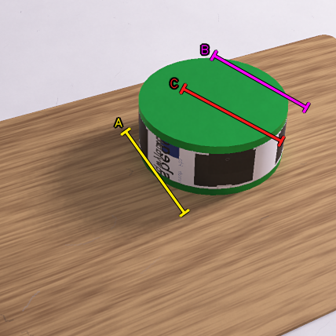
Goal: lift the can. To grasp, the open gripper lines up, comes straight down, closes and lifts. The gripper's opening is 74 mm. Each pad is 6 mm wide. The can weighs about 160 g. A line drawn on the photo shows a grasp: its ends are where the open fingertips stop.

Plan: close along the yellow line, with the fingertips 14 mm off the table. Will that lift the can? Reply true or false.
false
